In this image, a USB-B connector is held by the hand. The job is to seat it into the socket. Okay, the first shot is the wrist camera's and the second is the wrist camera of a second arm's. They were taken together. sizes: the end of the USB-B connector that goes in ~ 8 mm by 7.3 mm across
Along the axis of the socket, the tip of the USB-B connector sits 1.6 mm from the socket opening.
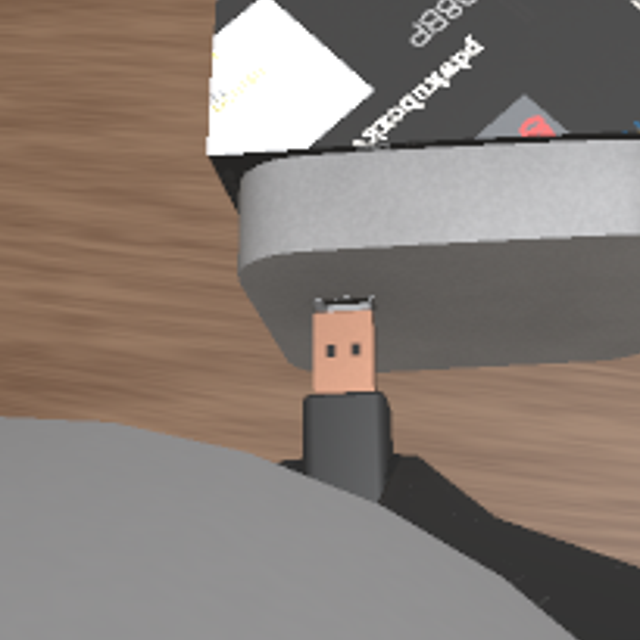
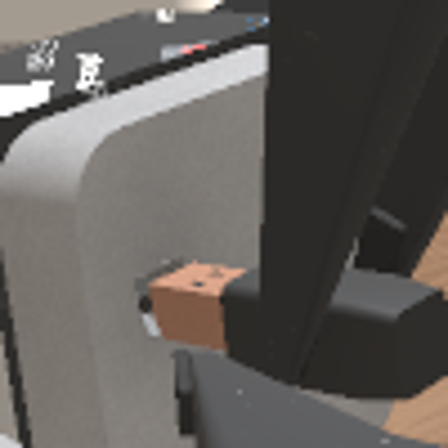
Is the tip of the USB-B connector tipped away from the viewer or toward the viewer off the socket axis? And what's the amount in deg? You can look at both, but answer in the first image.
0°
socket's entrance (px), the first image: (345,307)
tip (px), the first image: (346,318)
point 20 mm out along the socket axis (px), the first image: (348,447)
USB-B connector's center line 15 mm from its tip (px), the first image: (348,423)
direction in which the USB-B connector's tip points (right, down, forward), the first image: [-0.05, -0.96, 0.27]
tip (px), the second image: (173,302)
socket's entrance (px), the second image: (163,299)
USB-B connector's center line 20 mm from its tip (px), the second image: (309,325)
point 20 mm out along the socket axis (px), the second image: (297,321)
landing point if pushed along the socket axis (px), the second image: (163,300)
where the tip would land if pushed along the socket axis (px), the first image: (345,307)
